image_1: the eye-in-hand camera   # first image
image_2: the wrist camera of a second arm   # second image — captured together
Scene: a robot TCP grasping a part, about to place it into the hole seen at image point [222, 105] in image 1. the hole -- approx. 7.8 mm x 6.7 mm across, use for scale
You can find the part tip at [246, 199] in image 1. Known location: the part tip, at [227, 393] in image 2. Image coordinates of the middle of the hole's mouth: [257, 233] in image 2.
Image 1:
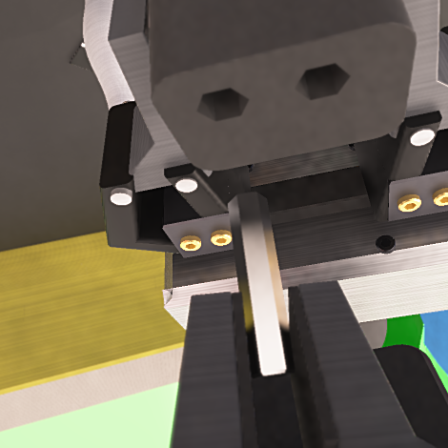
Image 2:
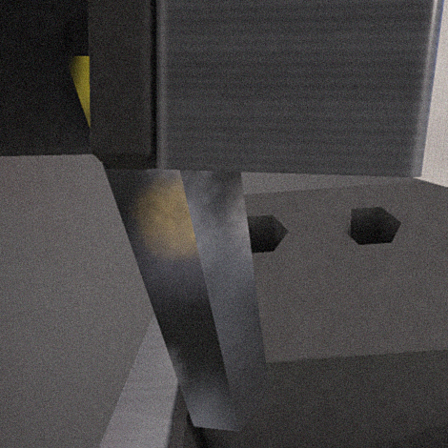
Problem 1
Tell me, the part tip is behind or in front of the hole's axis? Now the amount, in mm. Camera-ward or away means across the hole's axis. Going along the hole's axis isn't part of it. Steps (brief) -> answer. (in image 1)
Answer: Image 1: tip at [246, 199], hole at [222, 105]
Image 2: tip at [227, 393], hole at [257, 233]
Let g be the gap along the axis, d the offset away from image 1's camera, and s the offset to the right in image 1
s ≈ 2.0 mm
In image 1 it looks 17.1 mm out along the axis: 0.79 g + 0.61 d - 0.01 s = 17.1
In image 2 it looks -12.5 mm out along the axis: 0.74 g - 0.65 d - 0.18 s = -12.5
Solving: g = 3.9 mm, d = 23.1 mm
Final answer: Behind, 23.1 mm

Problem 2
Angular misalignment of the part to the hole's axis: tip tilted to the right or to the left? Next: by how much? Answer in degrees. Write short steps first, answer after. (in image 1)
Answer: Tip at [246, 199]
30 mm back along its center line: [273, 373]
If it were straight, that would be at [269, 374]
The difference has a component of 3.9 px to the right
At about 6.57 px/mm, that's 3.9 / 6.57 = 0.6 mm
Its tail end leans asin(0.6 / 30) = 1° that way, so its tip points to the left
Final answer: Left, 1°

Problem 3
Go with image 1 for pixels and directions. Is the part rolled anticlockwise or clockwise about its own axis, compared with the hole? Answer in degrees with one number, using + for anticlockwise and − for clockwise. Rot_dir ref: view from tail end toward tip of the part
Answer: -11

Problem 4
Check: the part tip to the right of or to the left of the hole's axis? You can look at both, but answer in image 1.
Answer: Right
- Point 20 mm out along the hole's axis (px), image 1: [237, 235]
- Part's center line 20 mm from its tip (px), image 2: [182, 204]
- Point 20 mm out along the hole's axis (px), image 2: [236, 86]
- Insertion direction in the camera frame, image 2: [0.06, 0.79, 0.61]
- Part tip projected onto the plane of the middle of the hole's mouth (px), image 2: [233, 416]
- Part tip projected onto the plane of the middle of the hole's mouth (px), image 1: [244, 180]

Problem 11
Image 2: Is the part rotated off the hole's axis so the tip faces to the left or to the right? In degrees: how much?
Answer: Left, 1°

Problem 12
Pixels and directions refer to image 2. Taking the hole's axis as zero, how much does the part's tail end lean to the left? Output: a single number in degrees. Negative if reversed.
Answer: -1
